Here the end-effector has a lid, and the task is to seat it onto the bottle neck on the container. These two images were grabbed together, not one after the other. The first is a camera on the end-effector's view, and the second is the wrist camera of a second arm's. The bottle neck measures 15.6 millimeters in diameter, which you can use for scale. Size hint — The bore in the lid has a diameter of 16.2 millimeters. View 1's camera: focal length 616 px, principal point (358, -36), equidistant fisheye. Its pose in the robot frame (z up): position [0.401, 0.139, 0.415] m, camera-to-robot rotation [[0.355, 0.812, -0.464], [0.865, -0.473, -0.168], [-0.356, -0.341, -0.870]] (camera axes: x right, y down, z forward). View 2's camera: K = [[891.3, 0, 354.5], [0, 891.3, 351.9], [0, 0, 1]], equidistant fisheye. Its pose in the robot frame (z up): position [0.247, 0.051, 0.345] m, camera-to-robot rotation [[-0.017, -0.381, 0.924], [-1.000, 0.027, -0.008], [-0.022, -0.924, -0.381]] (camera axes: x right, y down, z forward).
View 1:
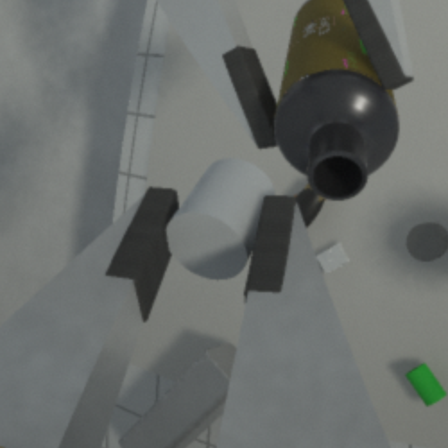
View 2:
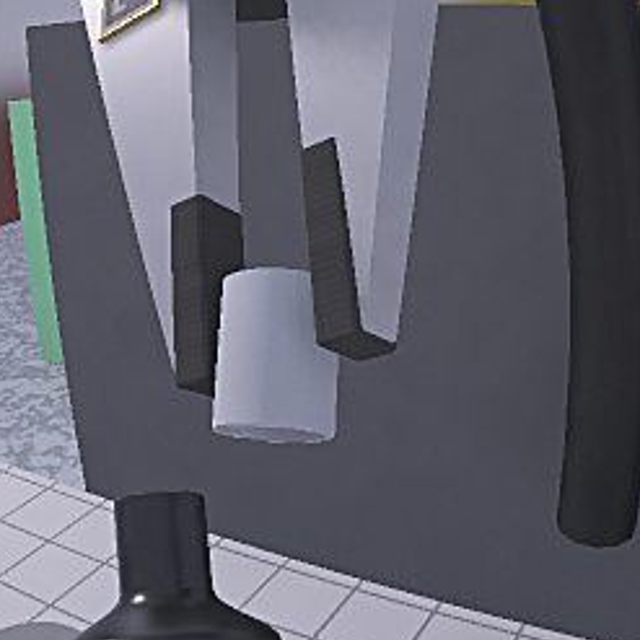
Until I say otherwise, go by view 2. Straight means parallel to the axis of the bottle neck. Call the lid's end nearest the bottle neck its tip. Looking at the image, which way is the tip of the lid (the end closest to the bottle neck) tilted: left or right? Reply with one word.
left

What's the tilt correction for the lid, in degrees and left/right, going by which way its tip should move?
8° right

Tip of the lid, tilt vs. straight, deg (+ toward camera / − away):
-7°

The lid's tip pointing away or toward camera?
away

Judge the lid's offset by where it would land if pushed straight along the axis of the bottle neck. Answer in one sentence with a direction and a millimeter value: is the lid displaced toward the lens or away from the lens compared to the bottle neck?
It is displaced 15.1 mm toward the lens.

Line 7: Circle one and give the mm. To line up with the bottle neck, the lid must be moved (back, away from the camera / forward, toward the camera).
Back, away from the camera, 15.1 mm
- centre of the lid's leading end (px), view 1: (239, 189)
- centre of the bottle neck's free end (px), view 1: (337, 177)
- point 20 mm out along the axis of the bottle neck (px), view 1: (338, 223)
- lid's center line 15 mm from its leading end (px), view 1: (218, 224)
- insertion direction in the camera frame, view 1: [-0.04, -0.22, 0.97]
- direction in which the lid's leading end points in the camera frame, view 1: [0.15, -0.22, 0.96]
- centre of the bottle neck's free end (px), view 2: (159, 499)
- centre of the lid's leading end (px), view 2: (273, 434)
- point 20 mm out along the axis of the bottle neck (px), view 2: (151, 386)
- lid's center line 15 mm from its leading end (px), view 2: (278, 340)
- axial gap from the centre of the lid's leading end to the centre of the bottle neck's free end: 6.2 mm
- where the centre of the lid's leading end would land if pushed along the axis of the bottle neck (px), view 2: (277, 473)
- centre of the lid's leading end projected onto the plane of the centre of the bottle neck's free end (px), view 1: (242, 176)
